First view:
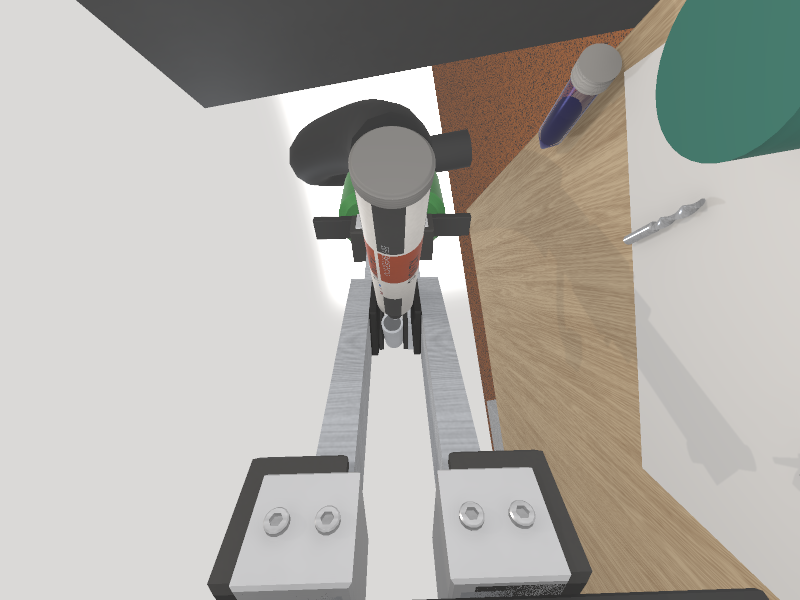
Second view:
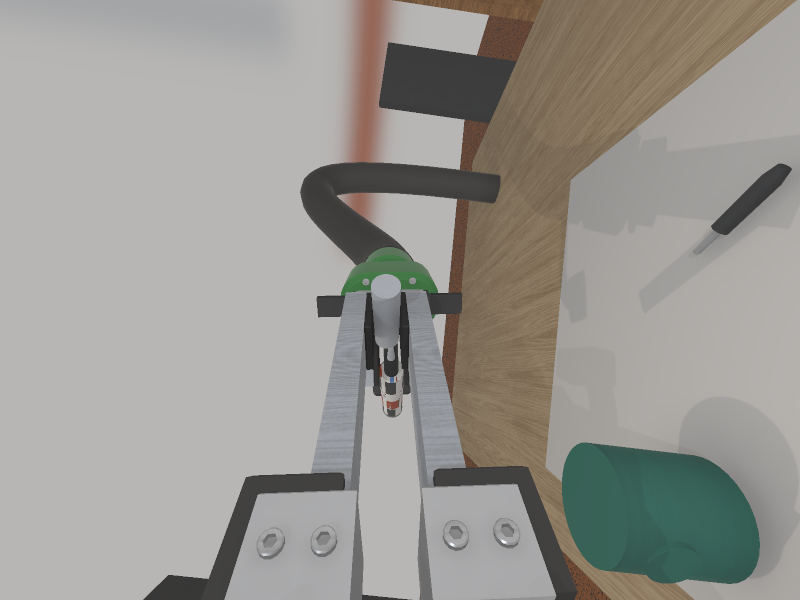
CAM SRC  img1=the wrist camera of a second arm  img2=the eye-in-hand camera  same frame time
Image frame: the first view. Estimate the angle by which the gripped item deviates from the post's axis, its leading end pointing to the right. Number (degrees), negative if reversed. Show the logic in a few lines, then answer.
Leading end at (392, 322)
30 mm back along its center line: (393, 336)
If it were straight, that would be at (393, 335)
The difference has a component of 0.8 px to the right
At about 1.87 px/mm, that's 0.8 / 1.87 = 0.4 mm
Its tail end leans asin(0.4 / 30) = 1° that way, so its leading end points to the left
So: -1
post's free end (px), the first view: (395, 317)
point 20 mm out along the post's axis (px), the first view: (395, 327)
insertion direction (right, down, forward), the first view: [0.01, -0.29, -0.96]
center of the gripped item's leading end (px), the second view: (386, 338)
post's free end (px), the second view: (390, 347)
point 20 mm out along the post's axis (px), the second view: (390, 326)
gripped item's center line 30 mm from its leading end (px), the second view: (386, 297)
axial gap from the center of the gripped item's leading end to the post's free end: 9.9 mm
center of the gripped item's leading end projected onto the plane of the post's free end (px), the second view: (387, 347)
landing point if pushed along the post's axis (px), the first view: (391, 317)
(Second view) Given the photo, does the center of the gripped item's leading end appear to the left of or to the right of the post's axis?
left
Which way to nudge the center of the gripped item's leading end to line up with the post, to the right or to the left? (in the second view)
right
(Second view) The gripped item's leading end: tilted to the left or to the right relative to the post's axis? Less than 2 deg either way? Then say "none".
none
